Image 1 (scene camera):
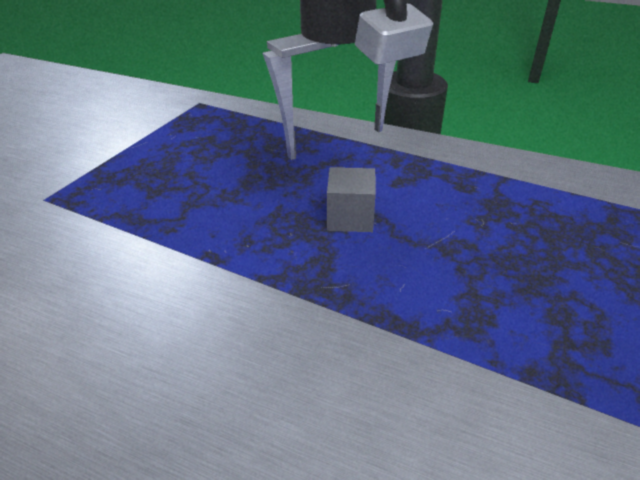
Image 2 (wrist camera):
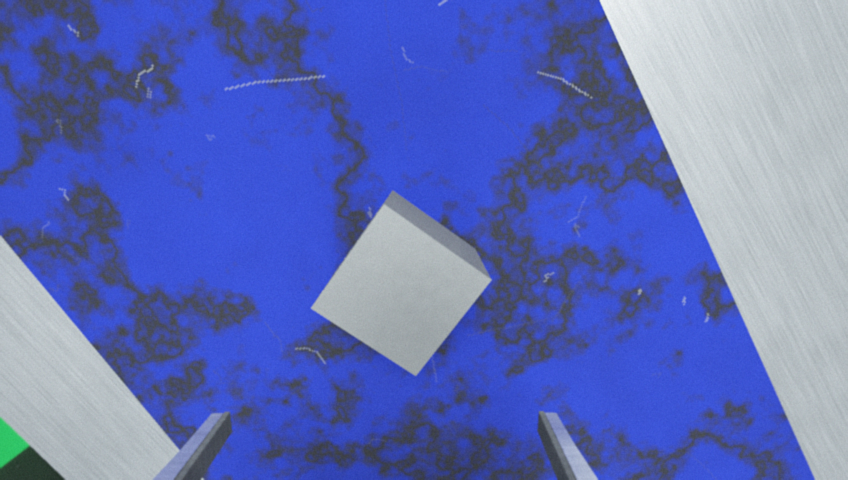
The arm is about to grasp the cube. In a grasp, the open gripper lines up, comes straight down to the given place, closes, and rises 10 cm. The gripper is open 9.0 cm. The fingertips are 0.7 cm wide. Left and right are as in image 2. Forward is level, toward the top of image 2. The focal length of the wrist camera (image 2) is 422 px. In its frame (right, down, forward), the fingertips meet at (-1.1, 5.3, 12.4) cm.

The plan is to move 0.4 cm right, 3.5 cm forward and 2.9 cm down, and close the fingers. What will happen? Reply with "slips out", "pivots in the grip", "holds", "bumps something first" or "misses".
holds

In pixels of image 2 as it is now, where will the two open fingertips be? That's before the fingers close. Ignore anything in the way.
(268, 278) and (530, 278)
